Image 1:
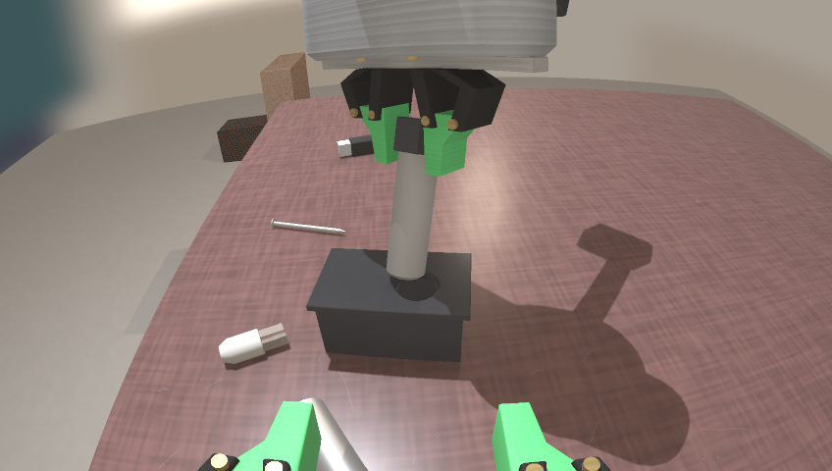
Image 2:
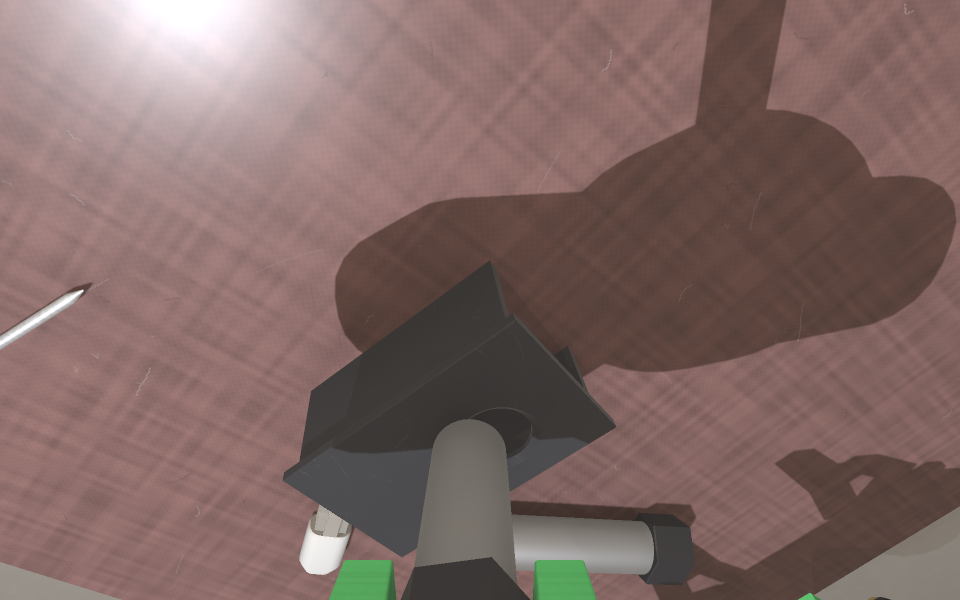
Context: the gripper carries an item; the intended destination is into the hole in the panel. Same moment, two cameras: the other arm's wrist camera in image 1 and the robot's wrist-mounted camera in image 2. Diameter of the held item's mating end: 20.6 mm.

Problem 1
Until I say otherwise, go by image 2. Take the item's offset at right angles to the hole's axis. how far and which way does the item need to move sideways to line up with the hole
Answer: 8.4 mm right
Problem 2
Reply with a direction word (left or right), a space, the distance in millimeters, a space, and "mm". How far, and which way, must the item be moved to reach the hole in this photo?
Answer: right 8.4 mm
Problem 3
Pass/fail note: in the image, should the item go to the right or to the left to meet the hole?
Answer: To the right
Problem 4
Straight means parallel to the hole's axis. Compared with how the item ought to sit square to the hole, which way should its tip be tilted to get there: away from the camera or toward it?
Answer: Toward it
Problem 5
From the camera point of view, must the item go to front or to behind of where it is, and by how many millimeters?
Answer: To behind, 1.1 mm
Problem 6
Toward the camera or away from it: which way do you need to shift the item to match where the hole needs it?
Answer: Away
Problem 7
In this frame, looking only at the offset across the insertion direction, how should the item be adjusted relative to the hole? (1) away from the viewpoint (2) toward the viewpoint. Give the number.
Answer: 1
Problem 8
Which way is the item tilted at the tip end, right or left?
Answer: Right
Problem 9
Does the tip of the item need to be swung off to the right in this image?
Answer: No.
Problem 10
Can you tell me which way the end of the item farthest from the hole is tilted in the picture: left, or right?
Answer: Left
